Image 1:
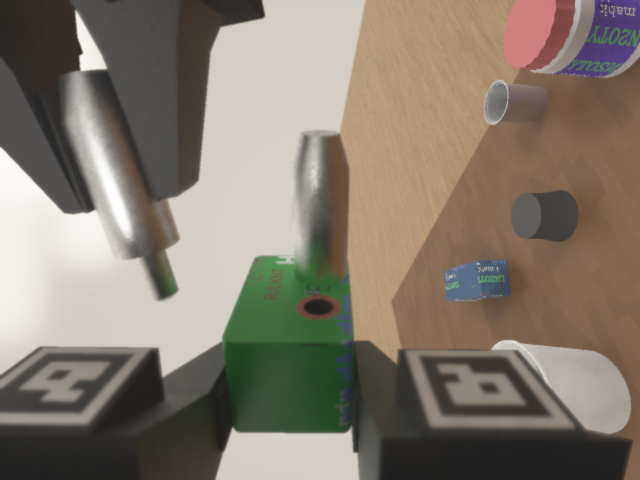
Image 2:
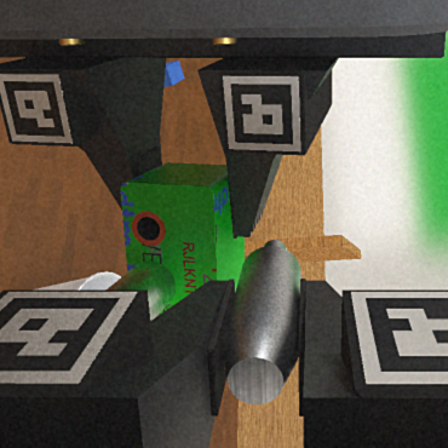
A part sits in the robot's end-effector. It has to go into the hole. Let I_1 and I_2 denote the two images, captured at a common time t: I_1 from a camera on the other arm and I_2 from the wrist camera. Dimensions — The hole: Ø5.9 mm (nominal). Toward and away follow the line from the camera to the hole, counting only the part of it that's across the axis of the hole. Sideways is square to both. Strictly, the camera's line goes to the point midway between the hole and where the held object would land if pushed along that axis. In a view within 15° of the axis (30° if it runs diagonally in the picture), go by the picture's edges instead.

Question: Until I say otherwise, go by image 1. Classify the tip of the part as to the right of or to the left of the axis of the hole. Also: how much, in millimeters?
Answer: 29.1 mm left
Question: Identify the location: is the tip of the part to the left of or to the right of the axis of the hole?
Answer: left
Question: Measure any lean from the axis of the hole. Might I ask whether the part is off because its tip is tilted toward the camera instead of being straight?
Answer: Yes
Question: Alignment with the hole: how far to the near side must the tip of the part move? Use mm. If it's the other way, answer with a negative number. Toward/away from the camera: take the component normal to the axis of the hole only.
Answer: 10.3
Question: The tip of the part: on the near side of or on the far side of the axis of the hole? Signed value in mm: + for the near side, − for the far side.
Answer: -10.3
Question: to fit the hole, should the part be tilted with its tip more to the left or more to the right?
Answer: left
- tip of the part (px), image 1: (166, 296)
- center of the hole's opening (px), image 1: (318, 307)
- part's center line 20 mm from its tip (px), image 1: (131, 201)
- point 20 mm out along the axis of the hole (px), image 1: (317, 209)
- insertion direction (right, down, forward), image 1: [0.00, 0.92, 0.40]
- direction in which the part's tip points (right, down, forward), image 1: [0.17, 0.92, 0.35]
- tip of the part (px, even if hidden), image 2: (274, 249)
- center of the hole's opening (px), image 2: (148, 228)
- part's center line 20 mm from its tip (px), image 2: (267, 297)
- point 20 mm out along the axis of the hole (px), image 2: (98, 264)
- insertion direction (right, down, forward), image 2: [0.19, -0.21, 0.96]
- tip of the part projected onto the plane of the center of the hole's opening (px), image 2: (275, 248)
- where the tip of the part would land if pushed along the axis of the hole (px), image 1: (166, 298)
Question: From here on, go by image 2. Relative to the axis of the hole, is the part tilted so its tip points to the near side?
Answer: no
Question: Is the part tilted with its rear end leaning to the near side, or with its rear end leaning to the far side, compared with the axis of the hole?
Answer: near side
